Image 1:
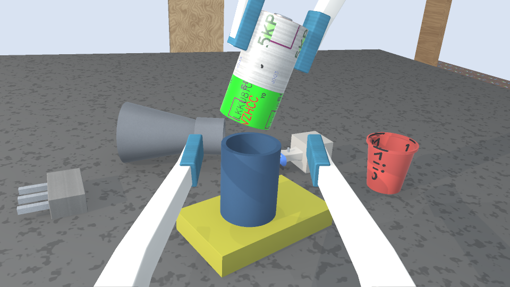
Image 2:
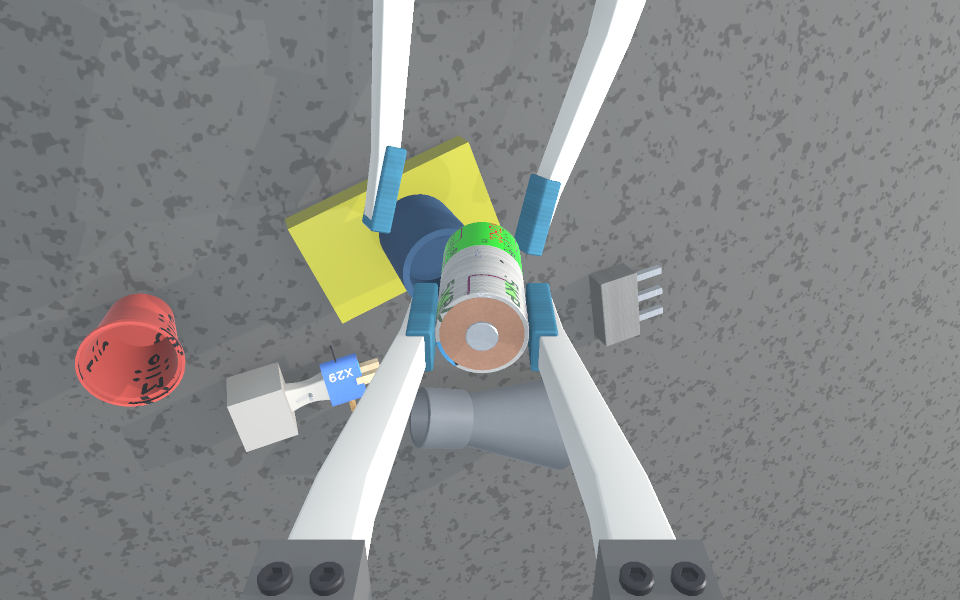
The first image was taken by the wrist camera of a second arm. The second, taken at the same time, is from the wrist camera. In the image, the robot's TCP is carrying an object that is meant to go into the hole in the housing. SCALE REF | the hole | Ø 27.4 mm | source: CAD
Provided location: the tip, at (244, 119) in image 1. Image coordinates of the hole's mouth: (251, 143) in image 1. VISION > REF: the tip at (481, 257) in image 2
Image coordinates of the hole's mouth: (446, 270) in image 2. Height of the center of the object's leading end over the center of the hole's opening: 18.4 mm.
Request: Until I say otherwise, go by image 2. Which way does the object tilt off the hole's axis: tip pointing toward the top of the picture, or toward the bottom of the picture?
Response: Up
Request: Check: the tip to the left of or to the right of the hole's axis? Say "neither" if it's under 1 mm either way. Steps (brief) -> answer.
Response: Tip at (481, 257), hole at (446, 270)
Gap along the axis ≈ 18.4 mm
Pushed straight in, it lands at (465, 238)
Its miss has a component of 19.8 px right
Scale that way ≈ 2.64 px/mm
Offset = 19.8 / 2.64 = 7.5 mm
Final answer: Right
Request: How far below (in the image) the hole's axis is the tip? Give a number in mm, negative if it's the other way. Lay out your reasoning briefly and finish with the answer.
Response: Tip at (481, 257), hole at (446, 270)
Gap along the axis ≈ 18.4 mm
Pushed straight in, it lands at (465, 238)
Its miss has a component of 29.2 px toward the top of the picture
Scale that way ≈ 2.53 px/mm
Offset = 29.2 / 2.53 = 11.5 mm
Final answer: -11.5
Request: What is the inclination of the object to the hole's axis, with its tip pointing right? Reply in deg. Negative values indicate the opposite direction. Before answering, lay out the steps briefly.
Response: Tip at (481, 257)
50 mm back along its center line: (481, 335)
If it were straight, that would be at (542, 323)
The difference has a component of 57.2 px left
At about 3.43 px/mm, that's 57.2 / 3.43 = 16.7 mm
Its rear end leans asin(16.7 / 50) = 20° that way, so its tip points right
Final answer: 20
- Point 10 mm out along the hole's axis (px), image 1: (252, 126)
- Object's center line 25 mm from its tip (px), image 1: (263, 71)
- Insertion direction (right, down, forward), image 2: [-0.33, -0.42, 0.84]
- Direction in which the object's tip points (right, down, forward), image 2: [0.00, -0.48, 0.88]
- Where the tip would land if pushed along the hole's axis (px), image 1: (243, 153)
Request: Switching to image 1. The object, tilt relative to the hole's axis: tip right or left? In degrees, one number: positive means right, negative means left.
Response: -18
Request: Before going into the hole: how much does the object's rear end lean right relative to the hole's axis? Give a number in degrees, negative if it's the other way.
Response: 18
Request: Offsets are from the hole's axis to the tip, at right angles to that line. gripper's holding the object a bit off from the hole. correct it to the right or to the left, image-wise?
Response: to the right
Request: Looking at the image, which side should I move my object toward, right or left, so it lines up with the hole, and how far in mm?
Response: Right, 3.8 mm
